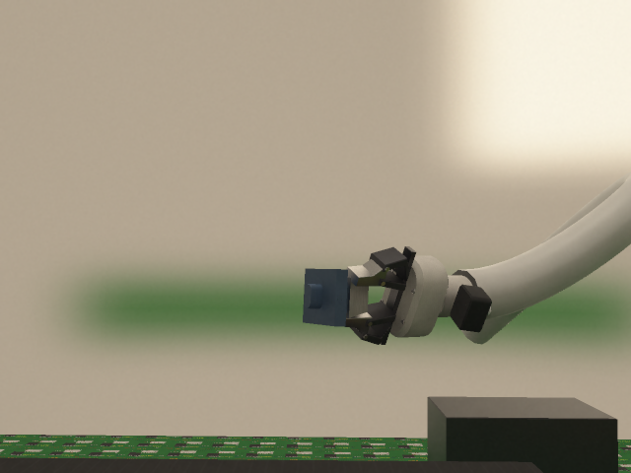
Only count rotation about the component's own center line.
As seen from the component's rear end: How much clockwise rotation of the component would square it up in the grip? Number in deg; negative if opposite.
-27

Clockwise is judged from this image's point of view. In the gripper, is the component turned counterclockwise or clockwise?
counterclockwise

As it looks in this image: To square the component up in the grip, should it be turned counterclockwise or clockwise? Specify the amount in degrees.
clockwise, 27 deg

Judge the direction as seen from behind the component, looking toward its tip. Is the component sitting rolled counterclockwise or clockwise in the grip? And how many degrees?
clockwise, 27 deg
